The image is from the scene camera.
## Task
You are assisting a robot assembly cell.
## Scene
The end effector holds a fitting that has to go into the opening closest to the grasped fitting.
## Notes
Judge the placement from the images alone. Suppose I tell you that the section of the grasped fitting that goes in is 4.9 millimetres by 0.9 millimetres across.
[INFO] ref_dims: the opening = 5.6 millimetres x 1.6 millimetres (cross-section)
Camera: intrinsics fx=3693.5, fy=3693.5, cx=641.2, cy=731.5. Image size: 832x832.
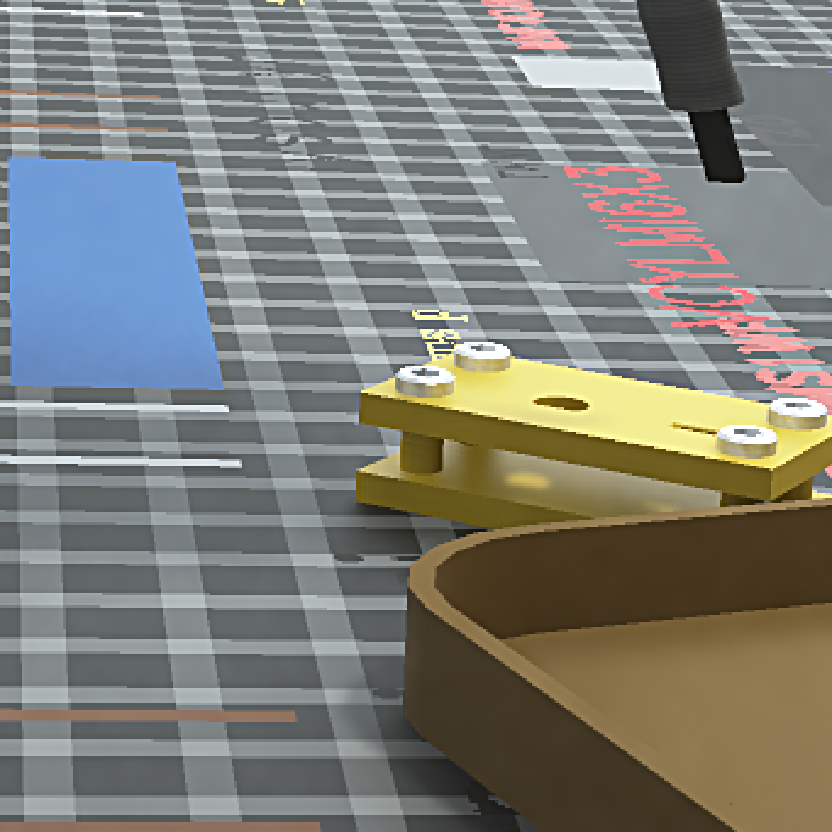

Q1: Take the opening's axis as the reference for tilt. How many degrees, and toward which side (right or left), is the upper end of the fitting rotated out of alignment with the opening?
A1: 19° to the left
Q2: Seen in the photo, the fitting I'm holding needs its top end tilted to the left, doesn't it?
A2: No
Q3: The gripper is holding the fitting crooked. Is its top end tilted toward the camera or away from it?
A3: toward
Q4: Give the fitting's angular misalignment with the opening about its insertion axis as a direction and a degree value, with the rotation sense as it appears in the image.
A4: clockwise 13 deg
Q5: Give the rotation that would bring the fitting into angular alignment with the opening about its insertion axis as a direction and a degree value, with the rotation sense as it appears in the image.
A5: anticlockwise 13 deg
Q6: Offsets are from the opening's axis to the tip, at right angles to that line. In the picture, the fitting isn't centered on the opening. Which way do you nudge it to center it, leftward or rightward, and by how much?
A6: Leftward, 1.6 mm
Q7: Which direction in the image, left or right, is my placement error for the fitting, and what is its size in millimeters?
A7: Right, 1.6 mm
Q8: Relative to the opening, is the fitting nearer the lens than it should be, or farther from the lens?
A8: Farther
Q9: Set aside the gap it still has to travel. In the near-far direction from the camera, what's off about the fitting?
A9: It's too far from the camera.
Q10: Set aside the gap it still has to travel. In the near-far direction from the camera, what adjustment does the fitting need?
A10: Move it nearer the camera.
